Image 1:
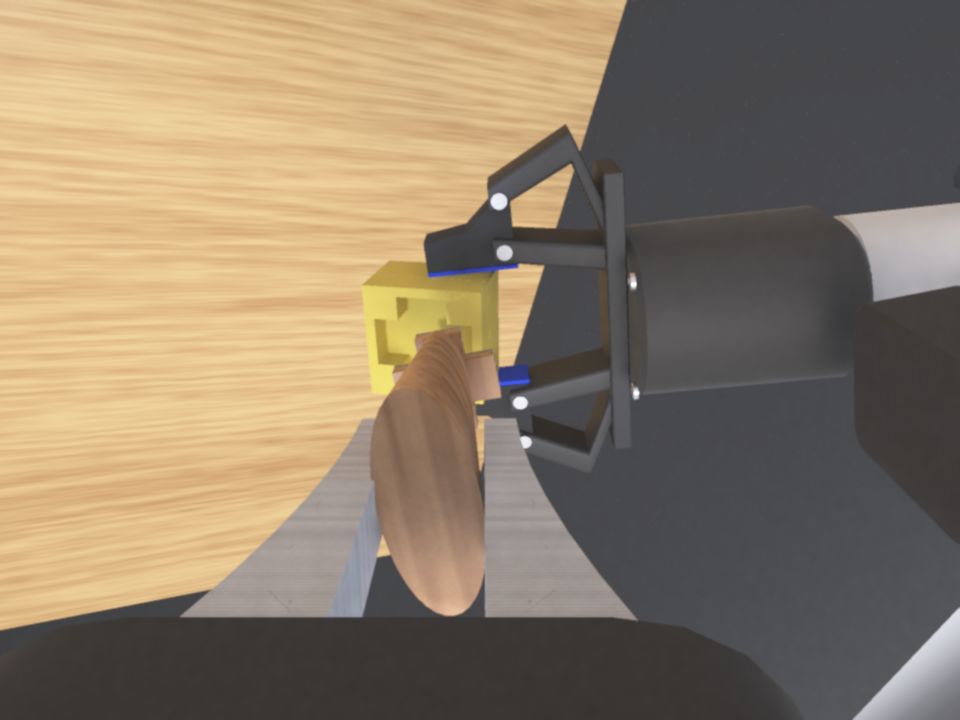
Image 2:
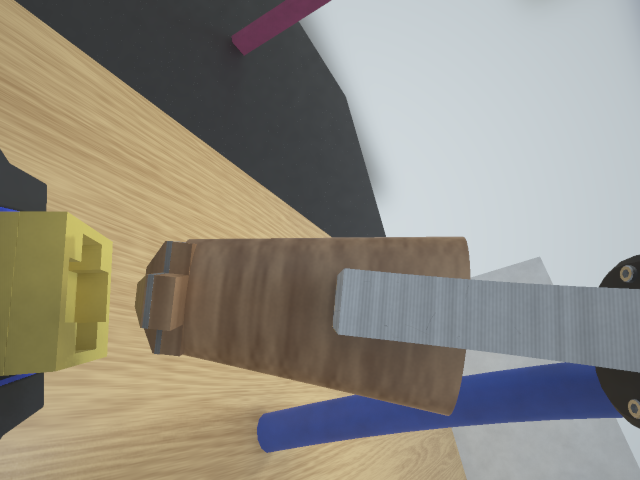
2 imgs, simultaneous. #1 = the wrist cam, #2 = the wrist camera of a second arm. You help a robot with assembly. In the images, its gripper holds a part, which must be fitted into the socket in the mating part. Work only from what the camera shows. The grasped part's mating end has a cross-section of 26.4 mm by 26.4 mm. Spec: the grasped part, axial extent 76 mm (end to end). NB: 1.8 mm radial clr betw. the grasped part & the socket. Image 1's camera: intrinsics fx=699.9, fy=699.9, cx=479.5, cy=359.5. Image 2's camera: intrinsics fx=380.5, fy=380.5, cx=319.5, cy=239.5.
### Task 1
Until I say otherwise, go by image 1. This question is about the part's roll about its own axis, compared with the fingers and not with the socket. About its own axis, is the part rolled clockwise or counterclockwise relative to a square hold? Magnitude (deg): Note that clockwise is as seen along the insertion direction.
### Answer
10° counterclockwise

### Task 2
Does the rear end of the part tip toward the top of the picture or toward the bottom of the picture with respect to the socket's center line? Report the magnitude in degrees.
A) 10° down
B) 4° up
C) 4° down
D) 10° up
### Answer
D

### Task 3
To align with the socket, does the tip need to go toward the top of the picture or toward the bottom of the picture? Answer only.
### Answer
down

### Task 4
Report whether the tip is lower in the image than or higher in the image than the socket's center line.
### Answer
higher

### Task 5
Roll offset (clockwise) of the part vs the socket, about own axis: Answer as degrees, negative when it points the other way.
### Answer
-10

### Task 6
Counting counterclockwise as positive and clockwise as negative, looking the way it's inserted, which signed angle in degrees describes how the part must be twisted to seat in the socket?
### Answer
-10°

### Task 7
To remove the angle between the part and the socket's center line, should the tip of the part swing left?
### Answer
no

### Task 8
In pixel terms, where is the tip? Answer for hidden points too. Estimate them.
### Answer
(448, 371)

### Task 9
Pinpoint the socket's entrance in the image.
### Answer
(423, 345)

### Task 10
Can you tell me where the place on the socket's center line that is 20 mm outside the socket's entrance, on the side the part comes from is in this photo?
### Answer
(401, 375)

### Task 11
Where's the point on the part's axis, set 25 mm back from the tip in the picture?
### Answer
(444, 403)

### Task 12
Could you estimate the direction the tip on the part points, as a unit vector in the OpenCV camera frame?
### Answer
[0.00, -0.29, 0.96]

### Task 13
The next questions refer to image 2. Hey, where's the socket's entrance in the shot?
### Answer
(89, 293)

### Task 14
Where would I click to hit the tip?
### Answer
(148, 292)

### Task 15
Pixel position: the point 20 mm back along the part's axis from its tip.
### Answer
(227, 300)

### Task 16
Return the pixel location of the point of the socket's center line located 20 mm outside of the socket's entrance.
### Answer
(168, 290)

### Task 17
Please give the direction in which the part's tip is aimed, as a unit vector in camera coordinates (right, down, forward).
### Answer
[-0.99, -0.10, 0.03]

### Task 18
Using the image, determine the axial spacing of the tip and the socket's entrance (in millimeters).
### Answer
17.3

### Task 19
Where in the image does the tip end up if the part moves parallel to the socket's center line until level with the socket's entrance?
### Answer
(70, 295)

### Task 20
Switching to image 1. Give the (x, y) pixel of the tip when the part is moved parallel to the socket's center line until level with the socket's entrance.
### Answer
(464, 345)
